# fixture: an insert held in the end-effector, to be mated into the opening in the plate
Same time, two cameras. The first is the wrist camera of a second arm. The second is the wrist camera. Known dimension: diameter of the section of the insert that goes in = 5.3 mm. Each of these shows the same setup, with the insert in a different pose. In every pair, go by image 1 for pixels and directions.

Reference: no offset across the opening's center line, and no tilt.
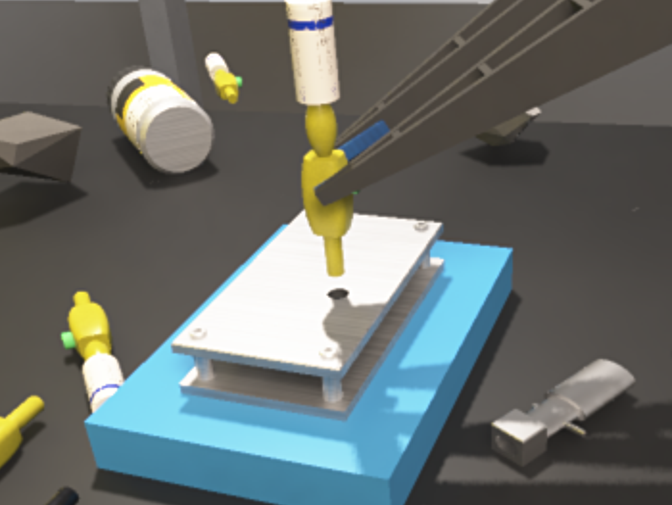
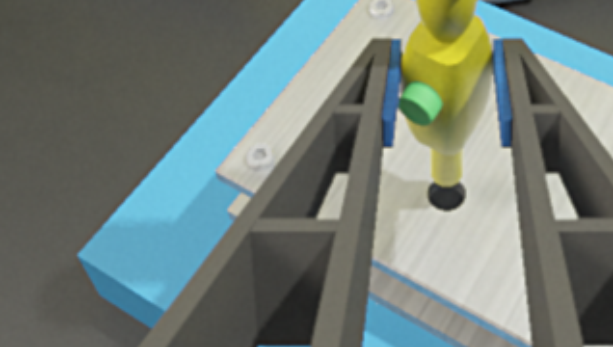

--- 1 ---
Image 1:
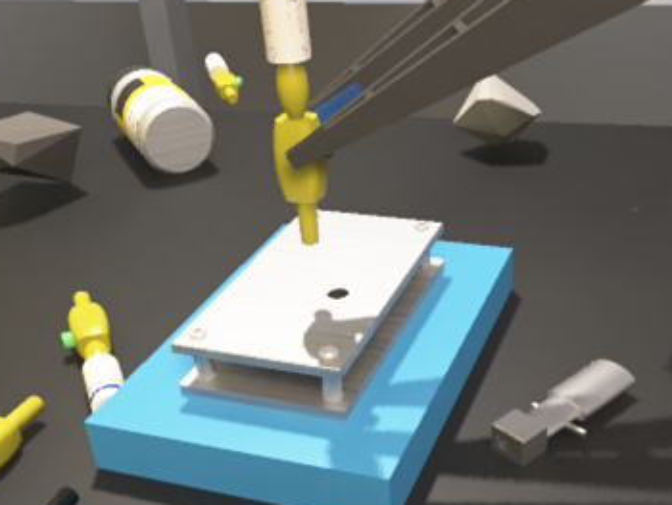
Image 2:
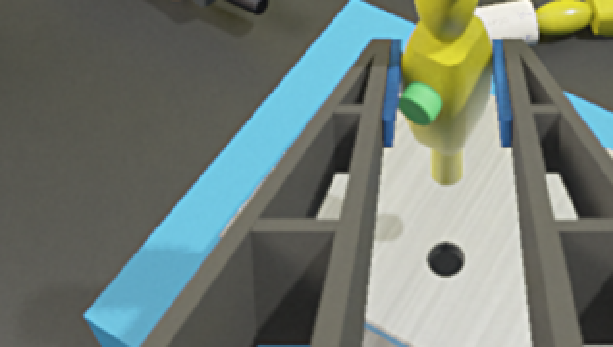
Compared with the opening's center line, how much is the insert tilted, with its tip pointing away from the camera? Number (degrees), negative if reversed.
0.0
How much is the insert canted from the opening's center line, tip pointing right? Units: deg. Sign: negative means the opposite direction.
0.0
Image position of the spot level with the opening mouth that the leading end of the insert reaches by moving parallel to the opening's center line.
(317, 296)
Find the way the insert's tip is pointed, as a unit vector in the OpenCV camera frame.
[0.05, 0.83, 0.55]

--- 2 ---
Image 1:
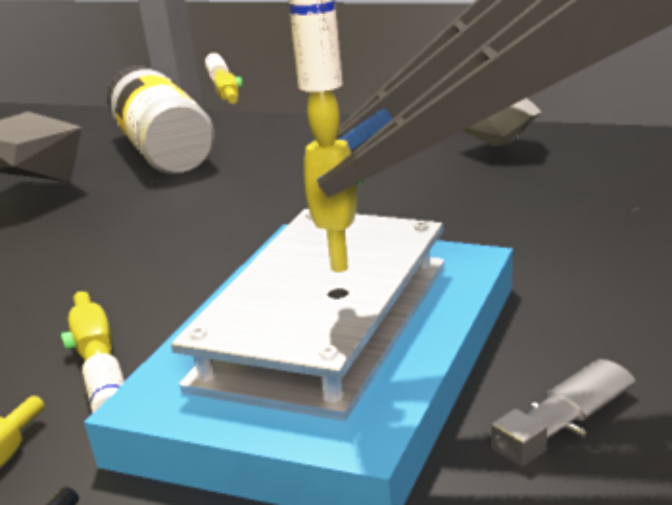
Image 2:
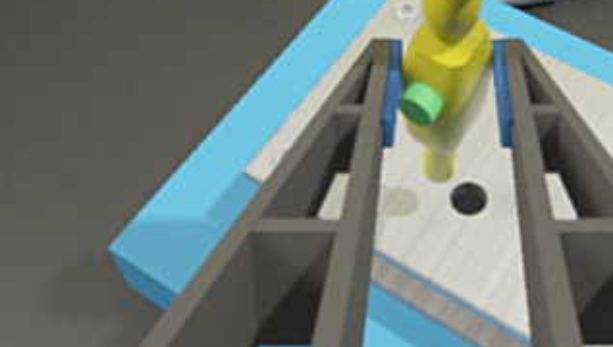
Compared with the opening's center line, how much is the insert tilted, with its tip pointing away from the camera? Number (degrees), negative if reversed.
-2.7
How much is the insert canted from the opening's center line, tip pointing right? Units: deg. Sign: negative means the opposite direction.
0.3
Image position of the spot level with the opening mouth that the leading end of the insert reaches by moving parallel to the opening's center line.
(342, 301)
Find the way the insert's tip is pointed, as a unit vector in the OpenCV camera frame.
[0.06, 0.86, 0.51]

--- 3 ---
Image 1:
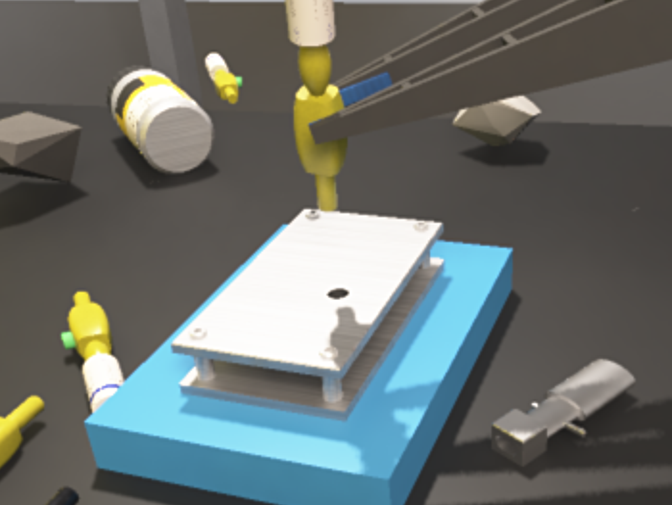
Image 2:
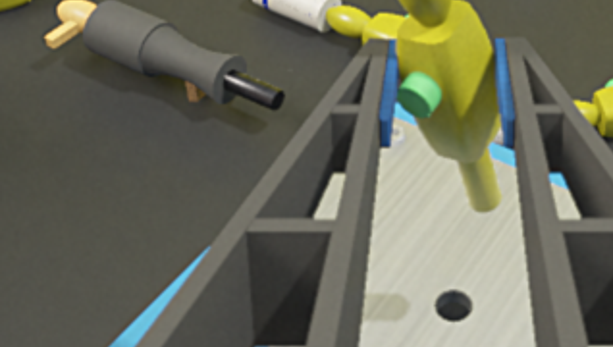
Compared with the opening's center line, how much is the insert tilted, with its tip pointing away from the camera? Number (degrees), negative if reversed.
12.8
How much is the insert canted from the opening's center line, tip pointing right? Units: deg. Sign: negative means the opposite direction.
-0.5
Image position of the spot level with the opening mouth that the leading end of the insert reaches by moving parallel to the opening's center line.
(336, 286)
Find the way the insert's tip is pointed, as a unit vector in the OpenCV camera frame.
[0.01, 0.69, 0.72]

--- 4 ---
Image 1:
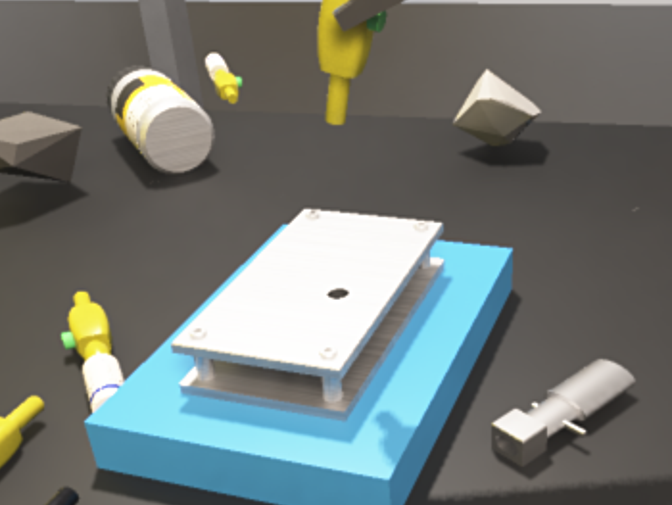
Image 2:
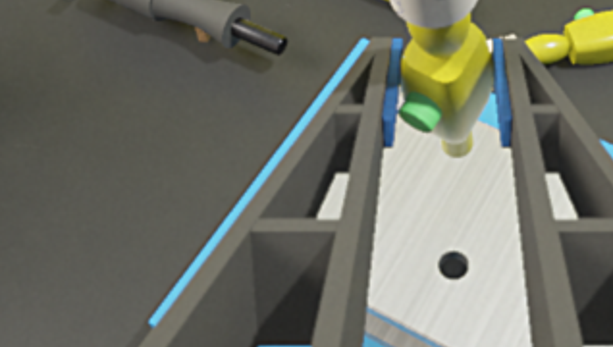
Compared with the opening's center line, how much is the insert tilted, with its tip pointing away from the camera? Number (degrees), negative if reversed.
3.1
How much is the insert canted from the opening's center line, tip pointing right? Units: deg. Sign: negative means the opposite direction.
-11.6
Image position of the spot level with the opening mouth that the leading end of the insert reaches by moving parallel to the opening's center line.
(351, 291)
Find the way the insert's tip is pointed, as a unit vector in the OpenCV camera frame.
[-0.16, 0.81, 0.57]
